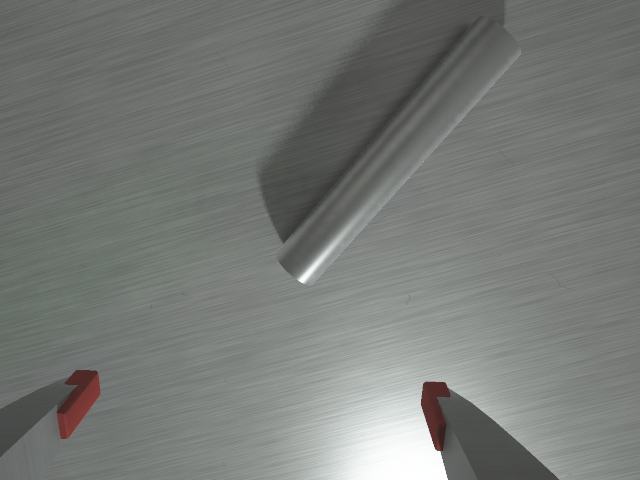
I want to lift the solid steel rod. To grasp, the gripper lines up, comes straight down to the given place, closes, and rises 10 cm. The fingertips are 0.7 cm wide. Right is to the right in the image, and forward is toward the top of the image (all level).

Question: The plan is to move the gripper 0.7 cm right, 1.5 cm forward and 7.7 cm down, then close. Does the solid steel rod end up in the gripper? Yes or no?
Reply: No
